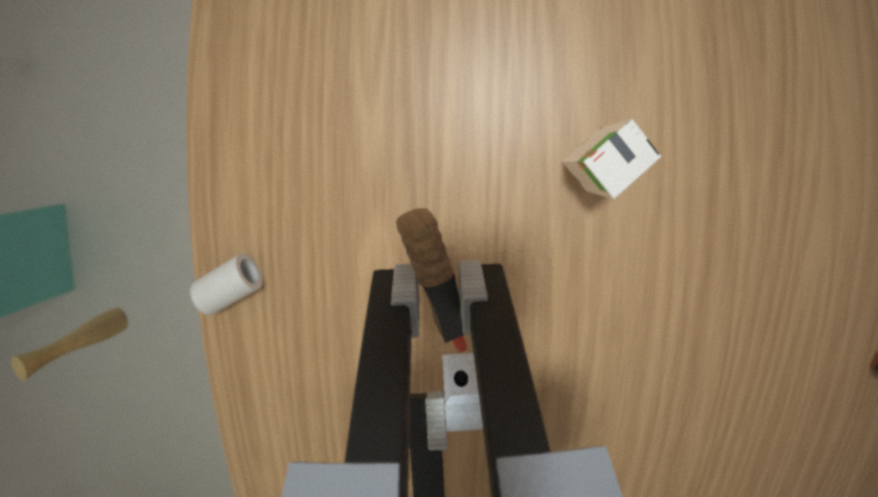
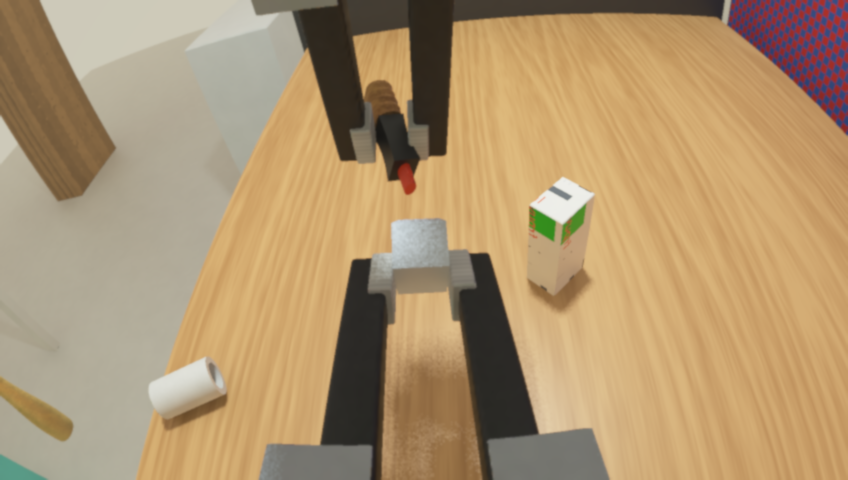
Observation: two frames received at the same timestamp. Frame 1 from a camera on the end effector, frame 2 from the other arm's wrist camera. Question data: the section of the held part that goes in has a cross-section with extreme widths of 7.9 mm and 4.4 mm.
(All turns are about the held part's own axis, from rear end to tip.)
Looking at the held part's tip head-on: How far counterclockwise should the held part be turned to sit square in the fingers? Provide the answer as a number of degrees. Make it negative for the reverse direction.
15.1
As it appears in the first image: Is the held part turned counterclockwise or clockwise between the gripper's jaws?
counterclockwise
